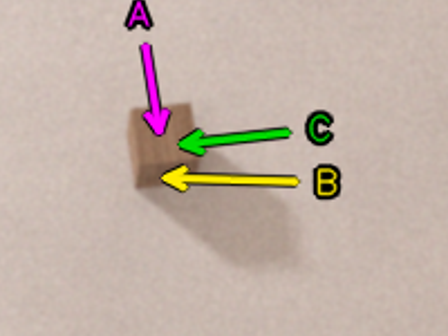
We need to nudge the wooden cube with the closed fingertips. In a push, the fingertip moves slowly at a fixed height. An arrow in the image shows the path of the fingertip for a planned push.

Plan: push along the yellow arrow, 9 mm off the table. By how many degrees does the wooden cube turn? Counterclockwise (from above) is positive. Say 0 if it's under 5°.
-29
